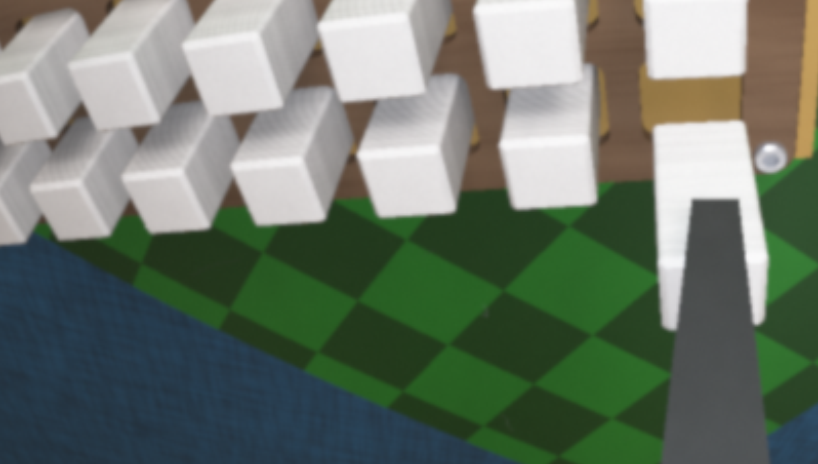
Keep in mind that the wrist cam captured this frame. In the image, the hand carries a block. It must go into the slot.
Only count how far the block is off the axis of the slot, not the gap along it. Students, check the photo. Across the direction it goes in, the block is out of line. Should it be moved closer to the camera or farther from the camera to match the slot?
Farther
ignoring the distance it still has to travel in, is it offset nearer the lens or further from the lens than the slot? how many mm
nearer the lens, 0.8 mm
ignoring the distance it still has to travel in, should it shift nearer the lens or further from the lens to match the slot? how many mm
further from the lens, 0.8 mm
